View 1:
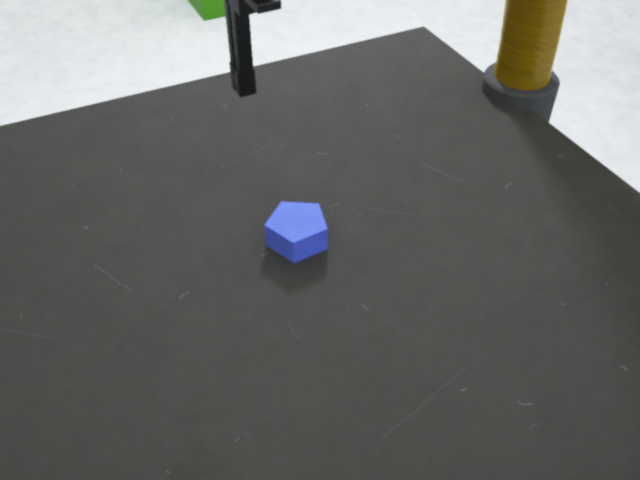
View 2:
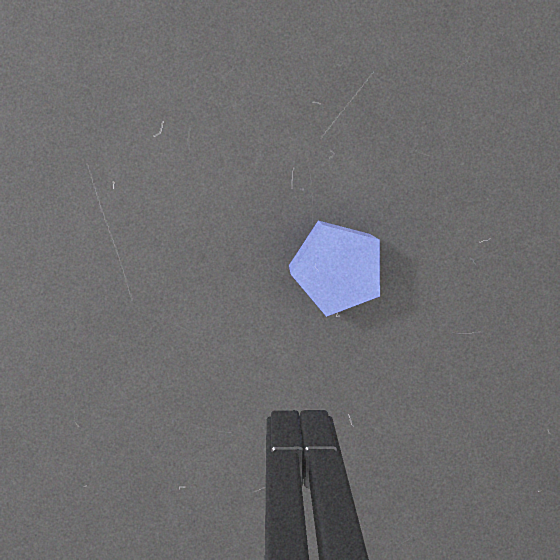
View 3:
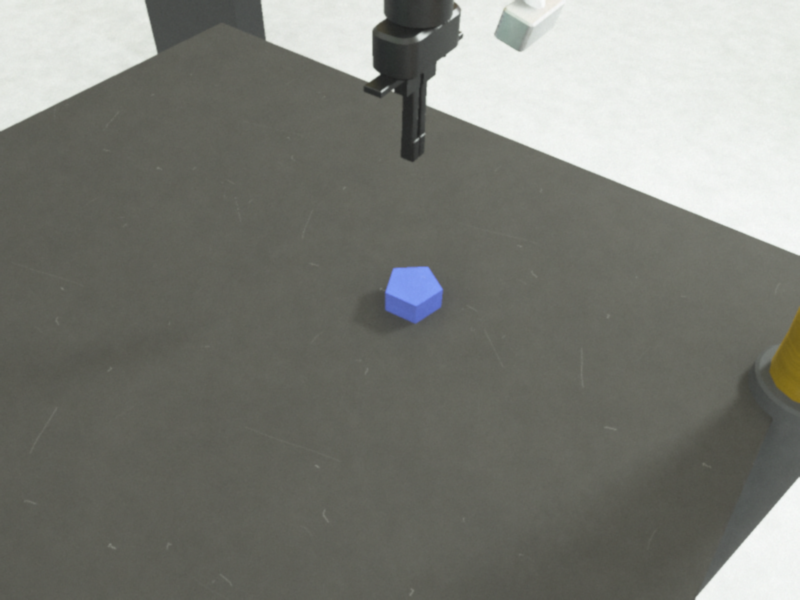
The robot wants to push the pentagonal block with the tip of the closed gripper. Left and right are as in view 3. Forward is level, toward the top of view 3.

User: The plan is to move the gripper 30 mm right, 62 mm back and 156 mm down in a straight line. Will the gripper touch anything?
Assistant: Yes
